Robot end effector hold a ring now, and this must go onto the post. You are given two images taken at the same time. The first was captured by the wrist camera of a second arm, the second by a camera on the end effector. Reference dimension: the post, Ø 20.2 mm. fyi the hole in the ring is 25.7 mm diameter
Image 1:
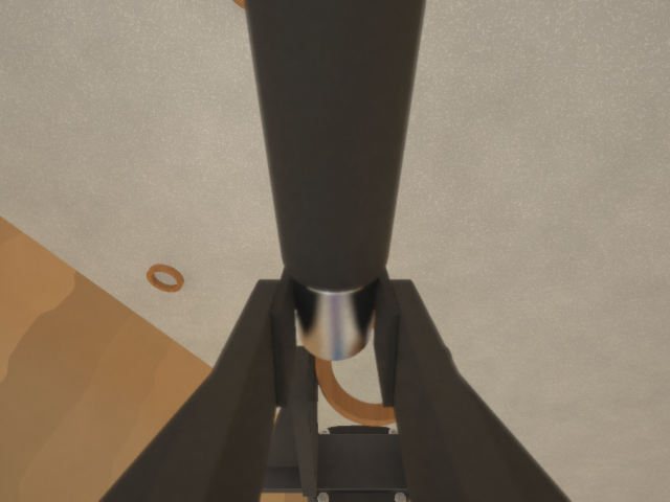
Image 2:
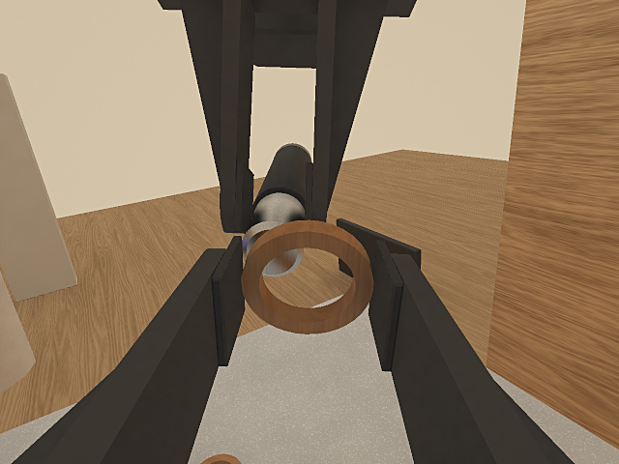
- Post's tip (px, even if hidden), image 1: x=335, y=330
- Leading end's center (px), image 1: x=373, y=359
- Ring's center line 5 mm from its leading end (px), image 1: x=372, y=365
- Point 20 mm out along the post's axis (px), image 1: x=335, y=364
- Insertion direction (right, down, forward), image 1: [0.00, -0.68, -0.73]
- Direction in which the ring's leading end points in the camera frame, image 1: [0.01, -0.58, -0.81]
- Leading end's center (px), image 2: x=307, y=274
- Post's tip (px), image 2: x=271, y=252
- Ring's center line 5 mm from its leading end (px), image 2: x=307, y=285
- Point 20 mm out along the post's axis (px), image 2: x=263, y=287
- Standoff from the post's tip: 1.4 cm
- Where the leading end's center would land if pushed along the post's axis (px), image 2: x=308, y=250
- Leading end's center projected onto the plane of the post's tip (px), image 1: x=377, y=334
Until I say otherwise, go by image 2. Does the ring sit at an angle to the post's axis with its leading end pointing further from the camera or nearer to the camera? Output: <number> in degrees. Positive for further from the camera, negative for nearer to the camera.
-7
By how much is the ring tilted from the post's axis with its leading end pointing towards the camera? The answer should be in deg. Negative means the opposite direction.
7
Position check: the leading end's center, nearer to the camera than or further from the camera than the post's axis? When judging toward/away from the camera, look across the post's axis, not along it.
Nearer
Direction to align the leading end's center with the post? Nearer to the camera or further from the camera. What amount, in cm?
Further, 0.2 cm
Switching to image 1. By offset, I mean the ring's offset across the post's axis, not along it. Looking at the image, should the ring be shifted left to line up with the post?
Yes
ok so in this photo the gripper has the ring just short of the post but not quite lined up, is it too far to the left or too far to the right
too far to the right
